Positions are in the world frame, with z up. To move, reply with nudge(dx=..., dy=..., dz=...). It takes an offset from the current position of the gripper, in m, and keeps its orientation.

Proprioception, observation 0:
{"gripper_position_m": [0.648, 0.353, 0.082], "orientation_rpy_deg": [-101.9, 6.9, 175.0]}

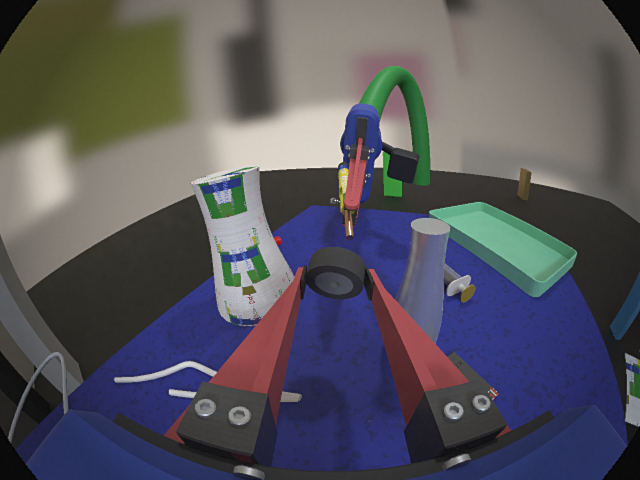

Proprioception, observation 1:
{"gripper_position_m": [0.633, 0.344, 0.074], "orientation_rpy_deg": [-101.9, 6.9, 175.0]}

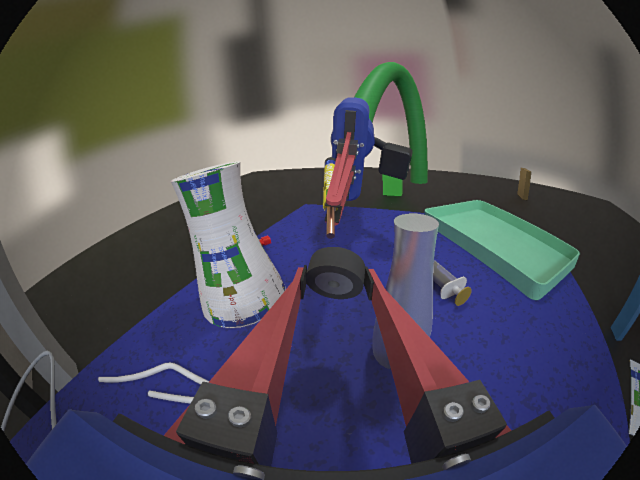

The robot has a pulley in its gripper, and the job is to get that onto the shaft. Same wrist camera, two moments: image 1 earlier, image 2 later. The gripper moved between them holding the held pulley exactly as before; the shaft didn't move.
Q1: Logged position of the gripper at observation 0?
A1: [0.648, 0.353, 0.082]
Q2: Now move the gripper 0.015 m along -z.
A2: nudge(dx=0.000, dy=0.000, dz=-0.015)
